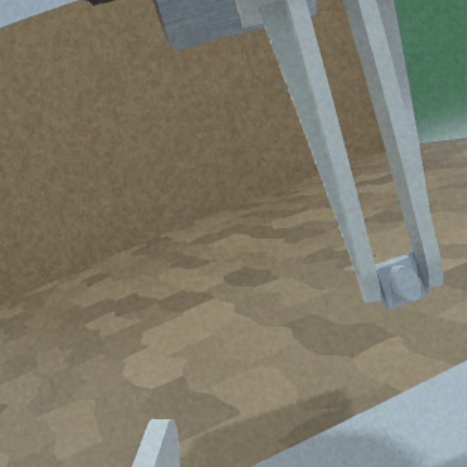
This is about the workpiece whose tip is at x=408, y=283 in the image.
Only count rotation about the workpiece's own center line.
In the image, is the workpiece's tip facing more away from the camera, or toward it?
Toward
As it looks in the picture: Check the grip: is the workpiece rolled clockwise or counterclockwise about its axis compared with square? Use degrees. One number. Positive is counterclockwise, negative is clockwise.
+6.8
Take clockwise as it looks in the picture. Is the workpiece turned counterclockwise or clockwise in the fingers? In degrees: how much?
6.8° counterclockwise
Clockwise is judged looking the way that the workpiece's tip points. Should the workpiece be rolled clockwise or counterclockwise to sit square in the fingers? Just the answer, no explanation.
Counterclockwise
